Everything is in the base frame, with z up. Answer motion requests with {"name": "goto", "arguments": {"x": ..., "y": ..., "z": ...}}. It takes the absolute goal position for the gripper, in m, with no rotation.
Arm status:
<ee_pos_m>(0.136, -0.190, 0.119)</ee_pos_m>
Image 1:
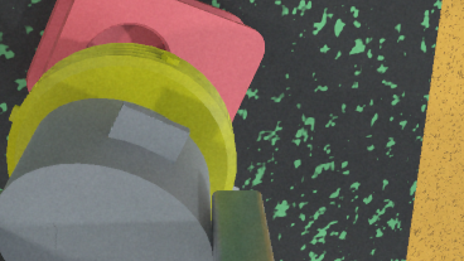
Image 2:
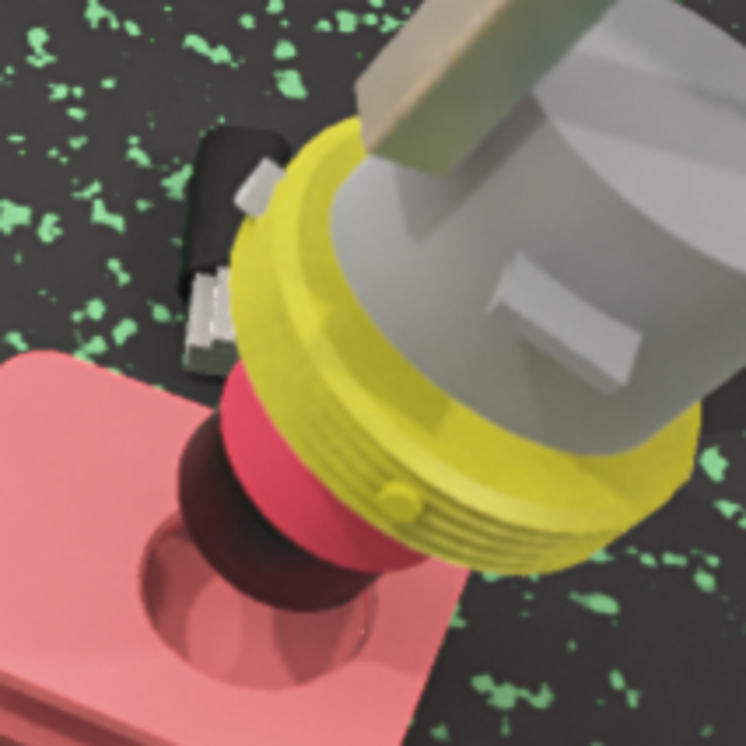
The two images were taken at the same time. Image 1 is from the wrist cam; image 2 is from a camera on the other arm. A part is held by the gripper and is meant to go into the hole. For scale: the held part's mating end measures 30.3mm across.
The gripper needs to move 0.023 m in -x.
{"name": "goto", "arguments": {"x": 0.113, "y": -0.190, "z": 0.119}}
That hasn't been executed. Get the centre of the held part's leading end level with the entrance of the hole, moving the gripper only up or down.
{"name": "goto", "arguments": {"x": 0.136, "y": -0.190, "z": 0.105}}
